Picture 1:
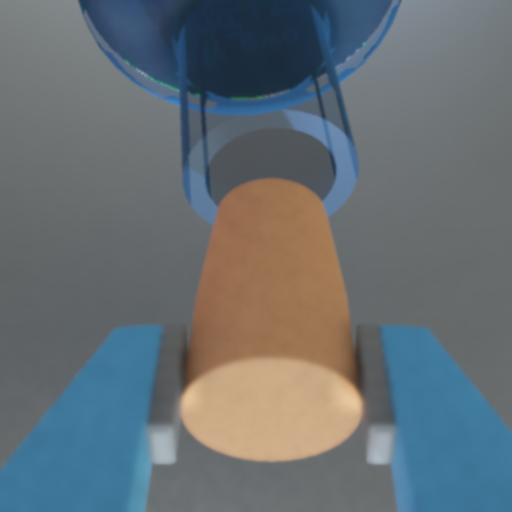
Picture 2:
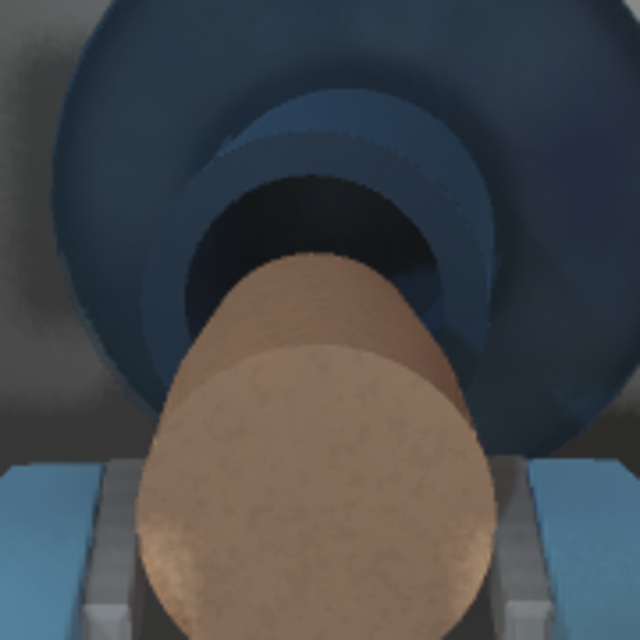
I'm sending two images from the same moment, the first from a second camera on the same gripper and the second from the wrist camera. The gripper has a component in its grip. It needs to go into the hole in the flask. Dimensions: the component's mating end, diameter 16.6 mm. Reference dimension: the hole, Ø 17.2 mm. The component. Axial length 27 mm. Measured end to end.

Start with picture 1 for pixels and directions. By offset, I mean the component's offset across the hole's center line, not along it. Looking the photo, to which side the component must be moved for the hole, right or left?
Right
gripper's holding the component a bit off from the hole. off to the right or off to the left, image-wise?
to the left
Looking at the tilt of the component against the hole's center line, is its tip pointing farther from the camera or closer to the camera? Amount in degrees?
Farther, 4°
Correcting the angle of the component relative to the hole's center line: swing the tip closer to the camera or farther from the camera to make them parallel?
Closer
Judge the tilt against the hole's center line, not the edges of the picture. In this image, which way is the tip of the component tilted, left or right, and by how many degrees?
Right, 5 degrees
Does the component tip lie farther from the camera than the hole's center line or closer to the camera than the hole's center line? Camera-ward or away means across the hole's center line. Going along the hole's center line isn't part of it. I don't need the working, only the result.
Closer
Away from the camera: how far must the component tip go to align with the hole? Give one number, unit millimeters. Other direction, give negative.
1.7
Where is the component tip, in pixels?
(271, 220)
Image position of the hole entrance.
(271, 178)
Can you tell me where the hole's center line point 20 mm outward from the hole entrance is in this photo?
(288, 300)
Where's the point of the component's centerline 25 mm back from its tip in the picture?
(271, 394)
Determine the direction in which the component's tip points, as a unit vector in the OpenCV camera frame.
[0.00, -0.68, 0.74]
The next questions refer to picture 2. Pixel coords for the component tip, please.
(314, 359)
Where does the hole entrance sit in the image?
(313, 304)
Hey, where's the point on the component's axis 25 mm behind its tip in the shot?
(316, 502)
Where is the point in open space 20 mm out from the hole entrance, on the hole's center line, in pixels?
(280, 374)
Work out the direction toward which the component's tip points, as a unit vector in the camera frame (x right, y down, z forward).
[-0.01, -0.15, 0.99]
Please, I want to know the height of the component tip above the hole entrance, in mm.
8.9 mm
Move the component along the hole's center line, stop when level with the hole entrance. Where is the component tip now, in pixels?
(327, 329)
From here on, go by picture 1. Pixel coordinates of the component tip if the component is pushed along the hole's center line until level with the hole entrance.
(264, 169)
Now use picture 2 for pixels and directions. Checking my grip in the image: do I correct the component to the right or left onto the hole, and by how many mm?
Left, 0.9 mm
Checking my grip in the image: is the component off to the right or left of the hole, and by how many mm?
Right, 0.9 mm
